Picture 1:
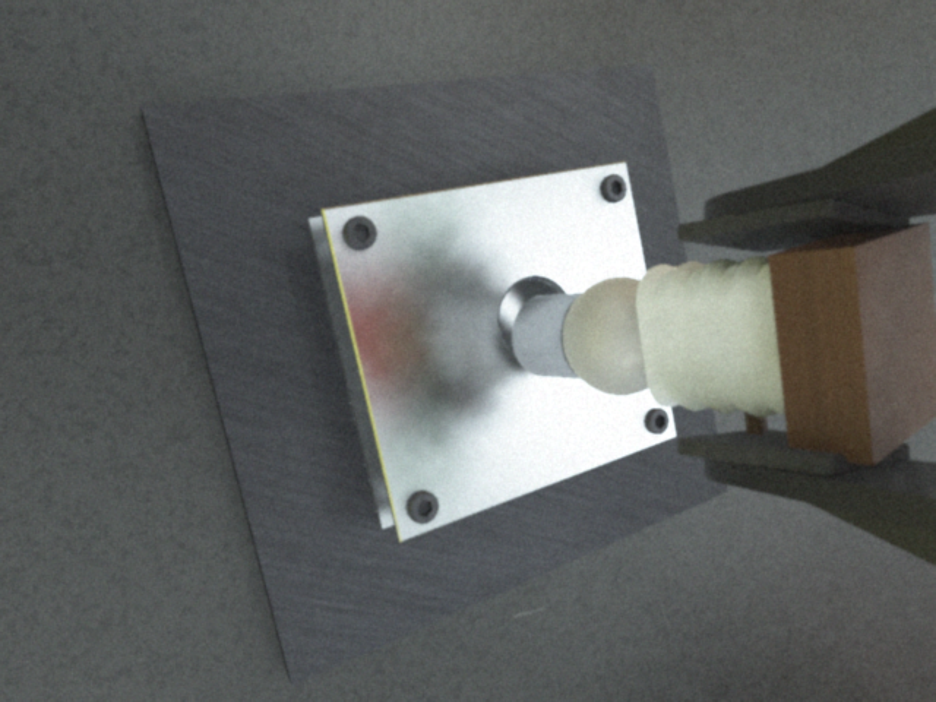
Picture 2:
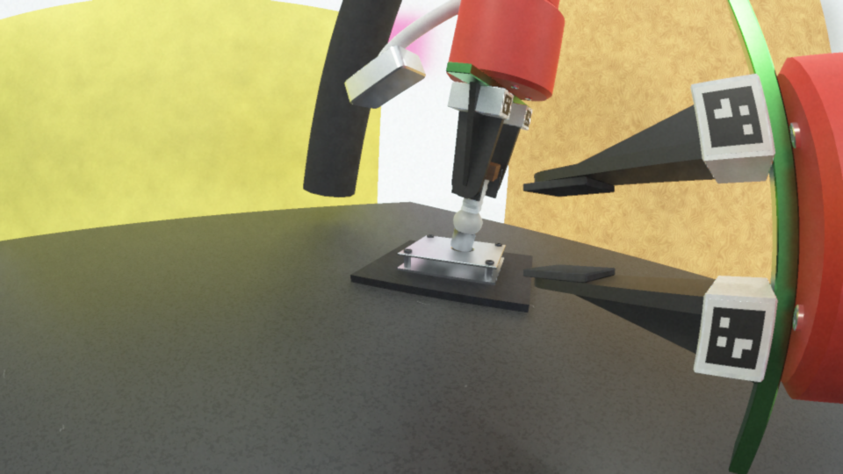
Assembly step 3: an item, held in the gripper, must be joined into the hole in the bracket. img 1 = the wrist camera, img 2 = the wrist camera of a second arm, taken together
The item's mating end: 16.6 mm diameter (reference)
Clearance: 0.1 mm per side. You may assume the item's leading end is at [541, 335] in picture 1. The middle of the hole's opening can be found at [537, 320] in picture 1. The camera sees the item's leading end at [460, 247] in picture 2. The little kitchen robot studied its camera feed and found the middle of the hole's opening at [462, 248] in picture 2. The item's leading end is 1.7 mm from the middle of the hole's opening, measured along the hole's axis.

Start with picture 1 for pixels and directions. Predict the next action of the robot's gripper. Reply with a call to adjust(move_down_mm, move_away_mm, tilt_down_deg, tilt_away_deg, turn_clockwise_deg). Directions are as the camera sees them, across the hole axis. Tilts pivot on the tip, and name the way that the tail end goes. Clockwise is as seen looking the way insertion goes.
adjust(-3.3, 0.2, -1, -12, 0)
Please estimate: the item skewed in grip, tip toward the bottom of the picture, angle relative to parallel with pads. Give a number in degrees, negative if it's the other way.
-1
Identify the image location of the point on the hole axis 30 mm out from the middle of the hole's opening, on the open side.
[631, 314]
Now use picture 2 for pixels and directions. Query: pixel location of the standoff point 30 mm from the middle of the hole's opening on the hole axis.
[465, 209]
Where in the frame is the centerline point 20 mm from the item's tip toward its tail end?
[467, 222]
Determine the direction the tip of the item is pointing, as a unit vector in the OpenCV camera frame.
[-0.21, 0.92, 0.33]
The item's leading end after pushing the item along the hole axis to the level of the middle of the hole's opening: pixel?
[460, 249]
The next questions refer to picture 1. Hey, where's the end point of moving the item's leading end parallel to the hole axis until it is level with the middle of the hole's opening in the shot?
[536, 336]
